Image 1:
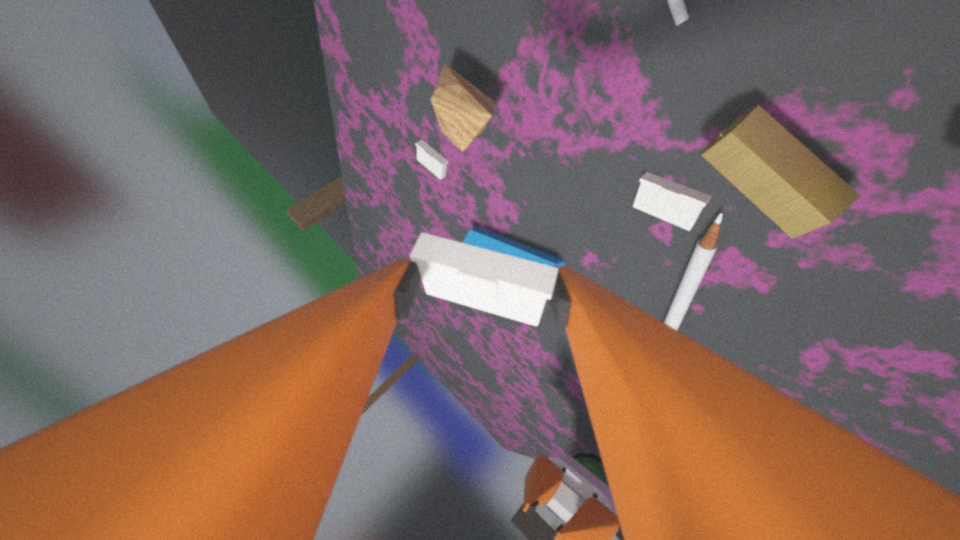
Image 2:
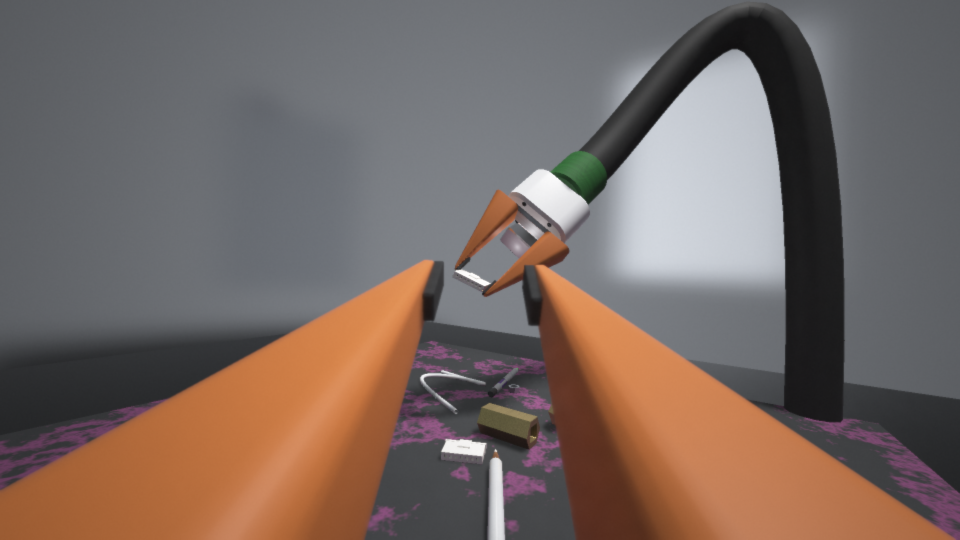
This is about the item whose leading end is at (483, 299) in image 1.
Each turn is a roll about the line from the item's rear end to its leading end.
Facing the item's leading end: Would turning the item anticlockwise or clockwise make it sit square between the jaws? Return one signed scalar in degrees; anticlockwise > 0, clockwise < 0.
-16

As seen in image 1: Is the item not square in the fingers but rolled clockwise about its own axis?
Yes

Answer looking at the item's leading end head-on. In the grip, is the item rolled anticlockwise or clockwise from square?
Anticlockwise

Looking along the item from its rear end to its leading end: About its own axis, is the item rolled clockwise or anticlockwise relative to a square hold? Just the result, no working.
Clockwise
